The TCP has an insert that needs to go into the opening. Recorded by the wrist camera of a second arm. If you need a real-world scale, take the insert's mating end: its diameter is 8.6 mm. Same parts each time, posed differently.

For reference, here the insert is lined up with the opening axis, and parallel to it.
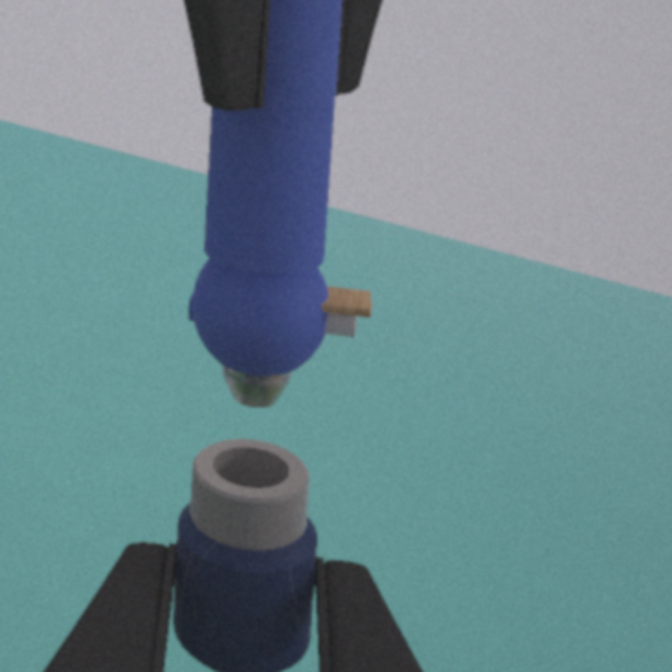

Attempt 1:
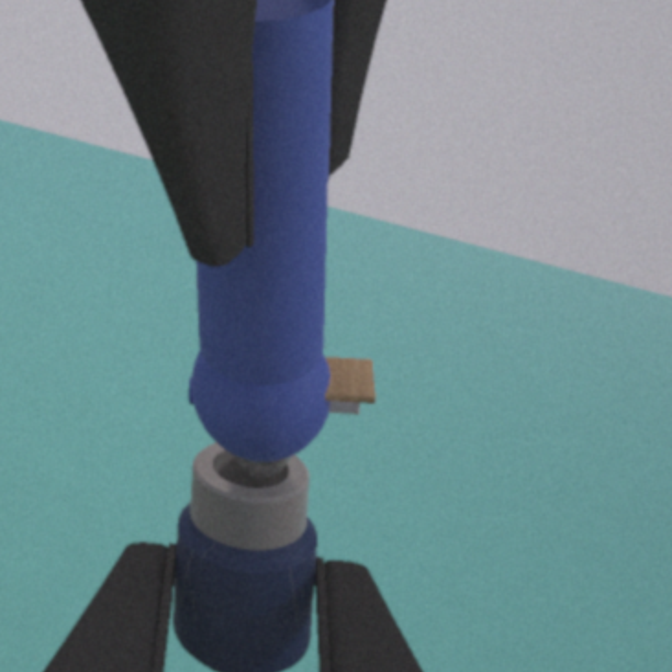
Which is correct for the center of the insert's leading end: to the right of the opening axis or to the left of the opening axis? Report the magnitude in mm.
right, 1.3 mm
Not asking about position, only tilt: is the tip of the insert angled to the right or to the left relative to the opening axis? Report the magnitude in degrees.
right, 3°
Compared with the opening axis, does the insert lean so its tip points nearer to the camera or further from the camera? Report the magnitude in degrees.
further, 17°
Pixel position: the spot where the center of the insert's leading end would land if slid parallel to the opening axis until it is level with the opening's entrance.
[261, 467]

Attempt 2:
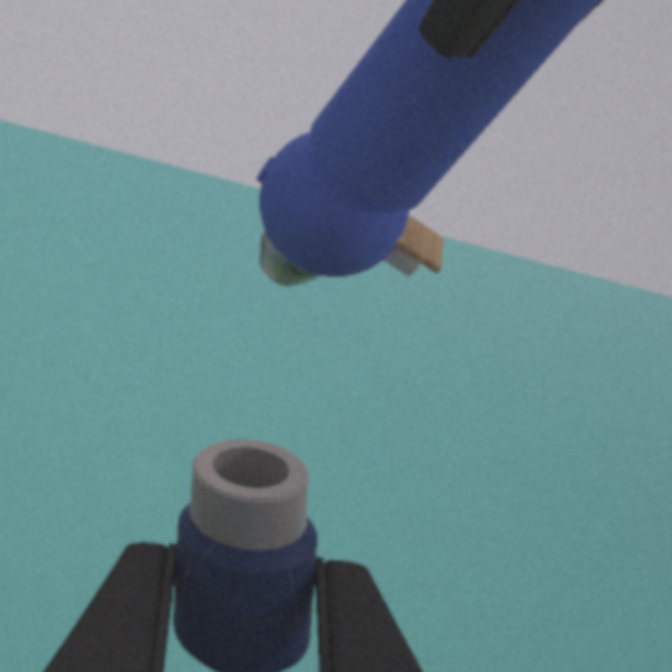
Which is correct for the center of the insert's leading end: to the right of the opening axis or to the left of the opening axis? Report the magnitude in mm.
right, 1.9 mm
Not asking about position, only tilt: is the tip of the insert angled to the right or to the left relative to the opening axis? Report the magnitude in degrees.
left, 29°
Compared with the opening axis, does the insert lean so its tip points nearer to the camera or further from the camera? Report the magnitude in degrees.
further, 21°
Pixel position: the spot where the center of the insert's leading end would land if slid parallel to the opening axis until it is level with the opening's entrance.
[265, 474]
